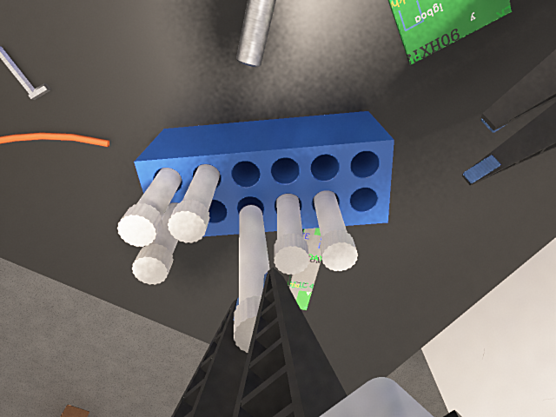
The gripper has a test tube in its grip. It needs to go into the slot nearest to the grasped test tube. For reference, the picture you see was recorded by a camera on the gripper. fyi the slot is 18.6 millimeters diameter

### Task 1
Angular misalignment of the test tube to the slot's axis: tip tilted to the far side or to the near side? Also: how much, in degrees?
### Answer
far side, 6°

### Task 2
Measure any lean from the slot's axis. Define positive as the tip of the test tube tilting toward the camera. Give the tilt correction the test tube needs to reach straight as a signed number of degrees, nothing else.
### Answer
6

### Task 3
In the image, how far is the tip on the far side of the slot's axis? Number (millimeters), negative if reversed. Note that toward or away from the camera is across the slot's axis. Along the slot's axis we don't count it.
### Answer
-0.8

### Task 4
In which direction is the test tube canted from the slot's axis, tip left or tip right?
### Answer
left

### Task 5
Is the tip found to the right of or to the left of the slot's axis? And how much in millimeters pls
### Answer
right, 0.7 mm

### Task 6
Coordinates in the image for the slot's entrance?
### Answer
[250, 208]

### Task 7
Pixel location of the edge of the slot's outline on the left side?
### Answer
[237, 207]

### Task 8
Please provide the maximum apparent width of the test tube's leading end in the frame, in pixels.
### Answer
21 px

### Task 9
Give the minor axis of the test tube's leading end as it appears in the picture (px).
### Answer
19 px

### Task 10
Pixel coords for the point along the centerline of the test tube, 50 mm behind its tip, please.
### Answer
[253, 254]

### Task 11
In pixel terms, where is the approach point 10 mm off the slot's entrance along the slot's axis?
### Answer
[249, 216]

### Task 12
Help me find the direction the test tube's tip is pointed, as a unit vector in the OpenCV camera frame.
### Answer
[-0.10, -0.41, 0.91]

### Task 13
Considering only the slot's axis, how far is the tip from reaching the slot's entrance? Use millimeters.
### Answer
9.7 mm

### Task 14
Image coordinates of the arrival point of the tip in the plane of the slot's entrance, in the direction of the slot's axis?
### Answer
[251, 208]

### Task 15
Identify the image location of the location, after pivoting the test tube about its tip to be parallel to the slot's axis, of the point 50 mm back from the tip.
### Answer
[245, 261]
